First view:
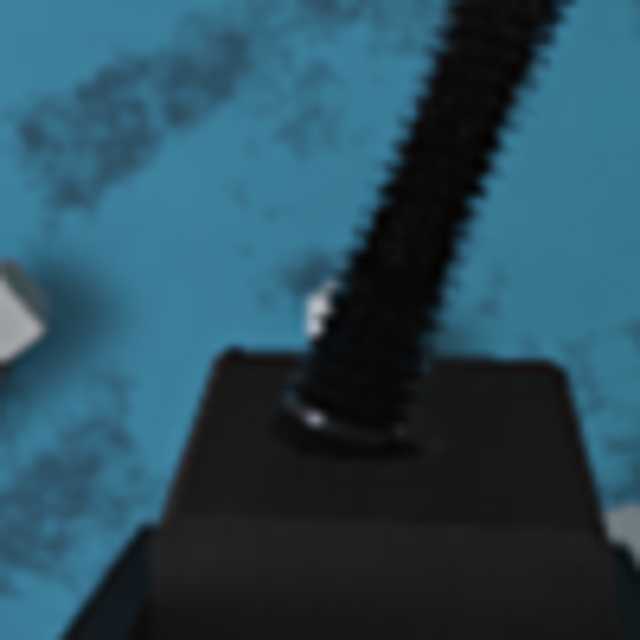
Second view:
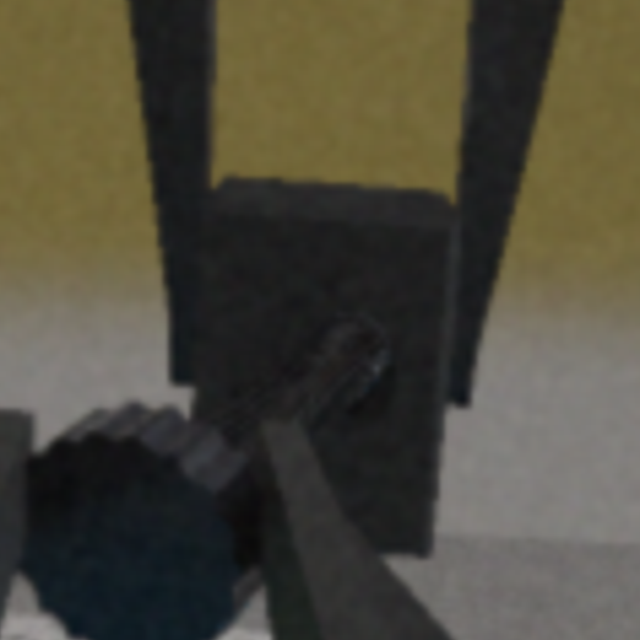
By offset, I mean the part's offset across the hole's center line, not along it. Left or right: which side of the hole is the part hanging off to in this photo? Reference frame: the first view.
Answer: left

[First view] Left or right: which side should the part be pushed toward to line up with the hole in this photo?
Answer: right

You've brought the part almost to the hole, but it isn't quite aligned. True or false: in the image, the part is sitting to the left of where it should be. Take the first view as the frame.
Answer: True

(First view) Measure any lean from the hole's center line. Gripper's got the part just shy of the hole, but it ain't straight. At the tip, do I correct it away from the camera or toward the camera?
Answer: Away

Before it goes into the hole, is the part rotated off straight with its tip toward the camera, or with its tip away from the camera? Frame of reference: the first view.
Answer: It's rotated with its tip toward the camera.

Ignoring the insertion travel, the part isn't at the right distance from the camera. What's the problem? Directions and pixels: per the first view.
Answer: It's too close to the camera.

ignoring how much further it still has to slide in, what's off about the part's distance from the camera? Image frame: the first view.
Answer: it's too close

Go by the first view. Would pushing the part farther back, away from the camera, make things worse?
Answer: No

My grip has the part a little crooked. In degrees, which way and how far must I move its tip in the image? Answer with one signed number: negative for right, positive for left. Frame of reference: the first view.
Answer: -19°

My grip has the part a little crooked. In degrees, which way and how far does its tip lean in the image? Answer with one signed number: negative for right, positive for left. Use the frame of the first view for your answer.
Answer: 19°
